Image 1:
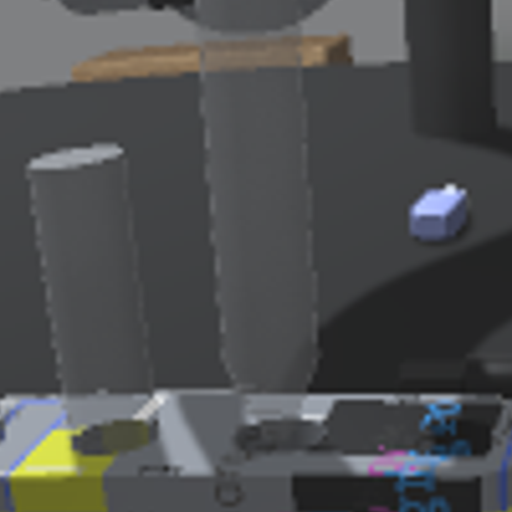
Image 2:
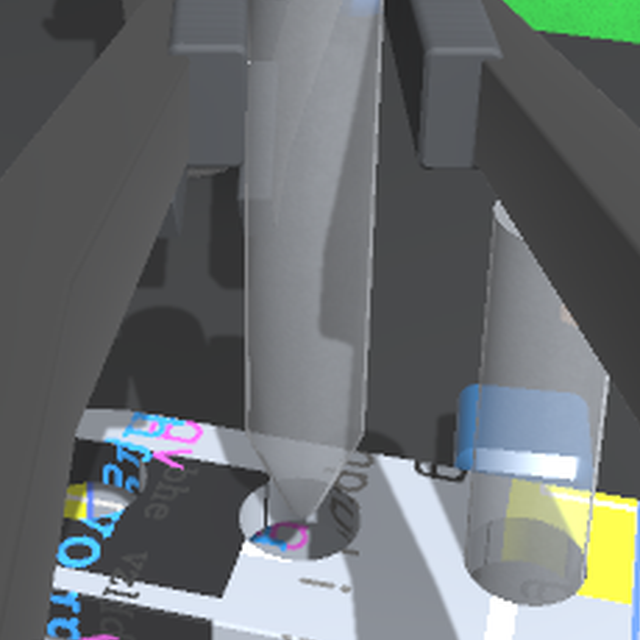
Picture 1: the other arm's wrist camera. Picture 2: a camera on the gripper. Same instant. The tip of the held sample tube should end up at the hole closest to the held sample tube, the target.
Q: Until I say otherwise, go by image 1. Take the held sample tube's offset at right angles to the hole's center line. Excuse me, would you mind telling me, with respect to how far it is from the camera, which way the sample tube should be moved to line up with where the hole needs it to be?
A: Farther from the camera

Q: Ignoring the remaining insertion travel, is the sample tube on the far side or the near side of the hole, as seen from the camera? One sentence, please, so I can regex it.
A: It is on the near side.

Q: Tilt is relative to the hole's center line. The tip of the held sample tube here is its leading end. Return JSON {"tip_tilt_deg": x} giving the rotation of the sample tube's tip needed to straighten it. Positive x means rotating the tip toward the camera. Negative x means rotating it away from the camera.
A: {"tip_tilt_deg": -4}
